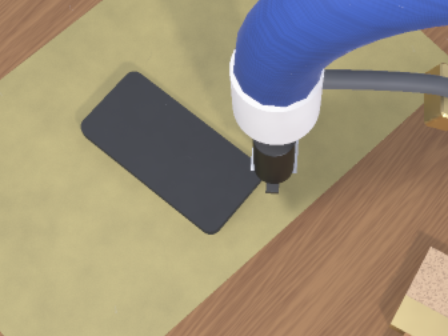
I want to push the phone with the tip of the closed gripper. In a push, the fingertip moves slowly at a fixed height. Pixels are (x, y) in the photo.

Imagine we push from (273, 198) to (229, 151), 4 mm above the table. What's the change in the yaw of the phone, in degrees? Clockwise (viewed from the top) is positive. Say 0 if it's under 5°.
-14
